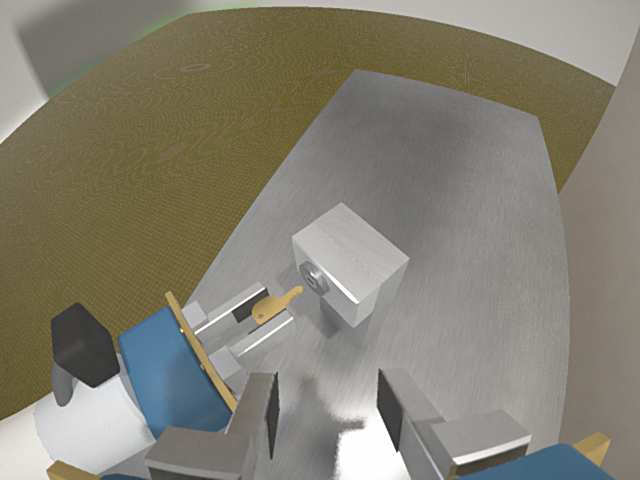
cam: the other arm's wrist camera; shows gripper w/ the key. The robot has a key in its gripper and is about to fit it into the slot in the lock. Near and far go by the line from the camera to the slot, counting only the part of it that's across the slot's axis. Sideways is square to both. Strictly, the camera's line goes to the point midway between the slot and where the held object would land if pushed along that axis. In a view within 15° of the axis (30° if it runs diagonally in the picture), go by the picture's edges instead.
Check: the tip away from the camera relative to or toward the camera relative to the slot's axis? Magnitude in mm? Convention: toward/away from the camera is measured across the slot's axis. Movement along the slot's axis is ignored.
Hard to tell from this view: somewhere between 3.0 mm toward and 9.0 mm away. I'd look again from closer, or from another side.
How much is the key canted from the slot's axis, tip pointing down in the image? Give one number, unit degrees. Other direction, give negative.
0
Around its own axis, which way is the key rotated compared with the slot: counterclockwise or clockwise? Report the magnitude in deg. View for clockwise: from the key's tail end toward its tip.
Can't tell exactly from this view: somewhere between 7 degrees clockwise and 43 degrees counterclockwise. A closer look or another angle would help.
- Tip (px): (302, 287)
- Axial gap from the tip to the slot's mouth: 7.6 mm
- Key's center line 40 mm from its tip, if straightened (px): (257, 320)
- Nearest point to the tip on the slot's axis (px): (302, 287)
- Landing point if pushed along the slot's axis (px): (310, 281)
